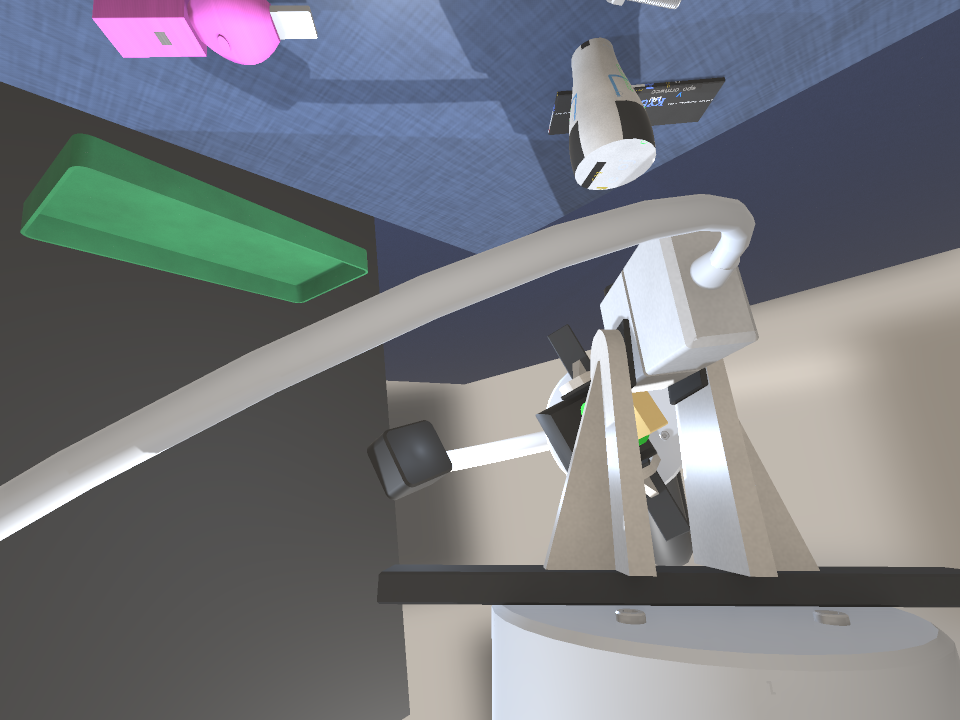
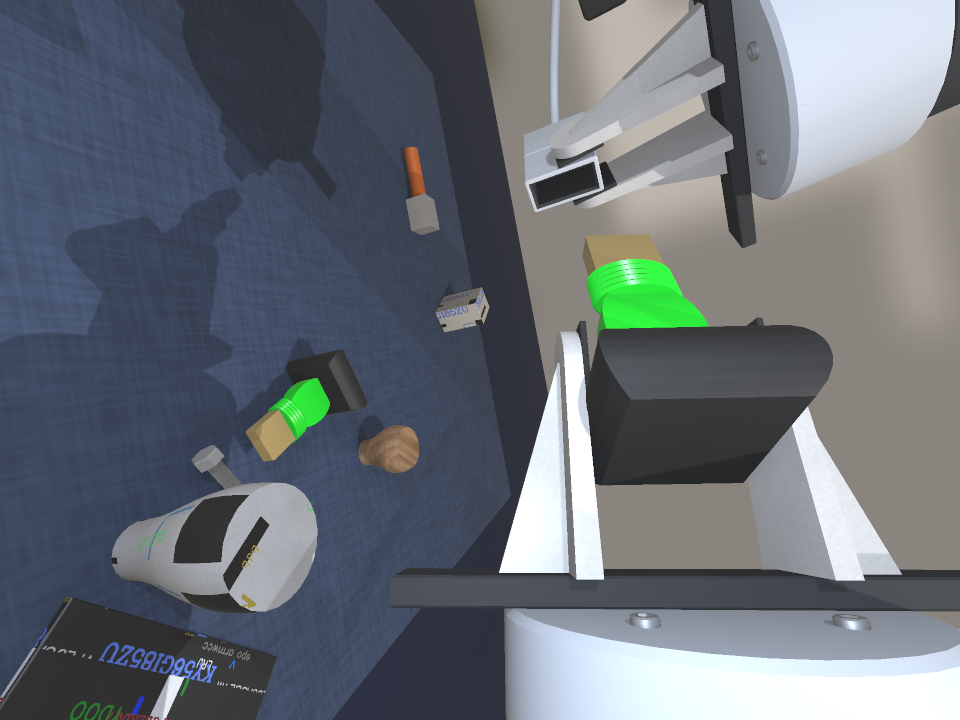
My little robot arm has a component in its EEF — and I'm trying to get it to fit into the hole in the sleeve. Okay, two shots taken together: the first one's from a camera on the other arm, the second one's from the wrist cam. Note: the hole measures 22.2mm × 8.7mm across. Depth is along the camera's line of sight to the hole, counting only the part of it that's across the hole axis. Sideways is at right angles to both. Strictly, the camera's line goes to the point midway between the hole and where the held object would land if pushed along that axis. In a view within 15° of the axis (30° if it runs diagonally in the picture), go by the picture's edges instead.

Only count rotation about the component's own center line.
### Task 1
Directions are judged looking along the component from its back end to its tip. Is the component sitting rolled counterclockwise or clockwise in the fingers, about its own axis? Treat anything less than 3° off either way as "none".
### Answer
none
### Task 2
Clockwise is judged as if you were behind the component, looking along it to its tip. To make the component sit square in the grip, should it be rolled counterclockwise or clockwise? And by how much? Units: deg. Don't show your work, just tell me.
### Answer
Counterclockwise, 1°
